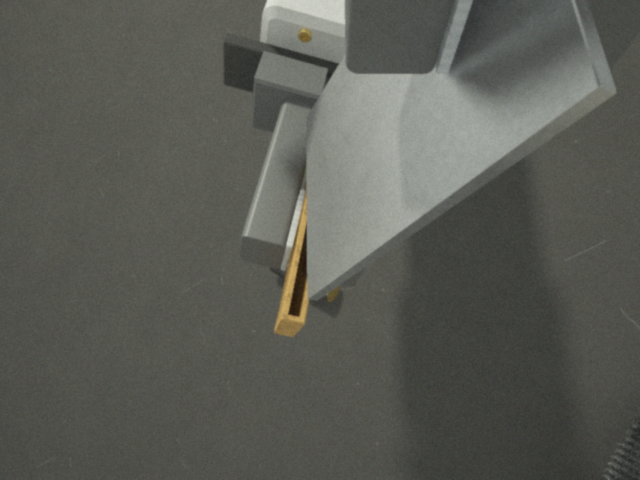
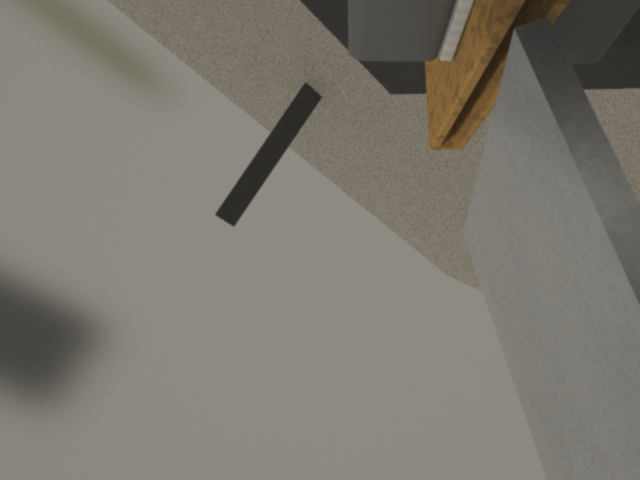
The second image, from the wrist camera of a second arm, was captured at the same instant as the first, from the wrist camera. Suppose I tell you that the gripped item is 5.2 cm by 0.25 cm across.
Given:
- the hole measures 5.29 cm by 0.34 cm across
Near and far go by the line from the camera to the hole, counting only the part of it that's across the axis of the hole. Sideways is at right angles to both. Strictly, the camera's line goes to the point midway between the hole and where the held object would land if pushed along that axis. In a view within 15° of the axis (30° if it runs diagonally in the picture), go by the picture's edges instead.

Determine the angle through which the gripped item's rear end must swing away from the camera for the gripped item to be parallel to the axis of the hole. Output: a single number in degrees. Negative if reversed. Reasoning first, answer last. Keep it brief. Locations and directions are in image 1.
Leading end at (311, 202)
50 mm back along its center line: (419, 74)
If it were straight, that would be at (350, 88)
The difference has a component of 45.4 px farther from the camera
At about 5.07 px/mm, that's 45.4 / 5.07 = 9.0 mm
Its rear end leans asin(9.0 / 50) = 10° that way, so its leading end points closer to the camera
So: -10
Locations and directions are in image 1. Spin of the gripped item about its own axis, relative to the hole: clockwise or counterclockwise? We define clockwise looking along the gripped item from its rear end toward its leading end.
Counterclockwise
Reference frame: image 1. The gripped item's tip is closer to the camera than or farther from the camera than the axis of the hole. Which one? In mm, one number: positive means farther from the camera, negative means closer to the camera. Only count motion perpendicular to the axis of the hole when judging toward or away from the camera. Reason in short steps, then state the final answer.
Image 1: leading end at (311, 202), hole at (312, 224)
Image 2: leading end at (487, 169), hole at (495, 72)
Let g be the gap along the axis, d the offset away from image 1's camera, and s the offset to the right in image 1
s ≈ -2.3 mm
In image 1 it looks 5.2 mm out along the axis: 0.34 g + 0.94 d + 0.02 s = 5.2
In image 2 it looks 11.2 mm out along the axis: 0.88 g - 0.41 d + 0.23 s = 11.2
Solving: g = 13.6 mm, d = 0.7 mm
So: 0.7
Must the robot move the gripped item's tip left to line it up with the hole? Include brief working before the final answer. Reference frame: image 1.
Leading end at (311, 202), hole at (312, 224)
Gap along the axis ≈ 13.6 mm
Pushed straight in, it lands at (305, 219)
Its miss has a component of 8.3 px left
Scale that way ≈ 3.52 px/mm
Offset = 8.3 / 3.52 = 2.4 mm
So: No
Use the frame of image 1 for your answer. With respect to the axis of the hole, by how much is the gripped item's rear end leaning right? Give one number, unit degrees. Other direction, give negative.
11
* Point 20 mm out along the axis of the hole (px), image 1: (322, 198)
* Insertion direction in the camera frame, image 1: [-0.14, 0.29, 0.95]
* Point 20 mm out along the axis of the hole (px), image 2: (506, 220)
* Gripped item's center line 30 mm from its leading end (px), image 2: (582, 418)
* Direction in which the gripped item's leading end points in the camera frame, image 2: [-0.22, -0.92, 0.33]
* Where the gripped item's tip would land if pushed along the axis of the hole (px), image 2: (480, 69)
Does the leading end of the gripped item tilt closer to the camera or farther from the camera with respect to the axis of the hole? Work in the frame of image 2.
Farther
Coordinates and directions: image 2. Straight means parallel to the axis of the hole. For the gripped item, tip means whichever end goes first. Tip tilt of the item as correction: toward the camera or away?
As correction, the tip should be tilted 4° toward the camera.
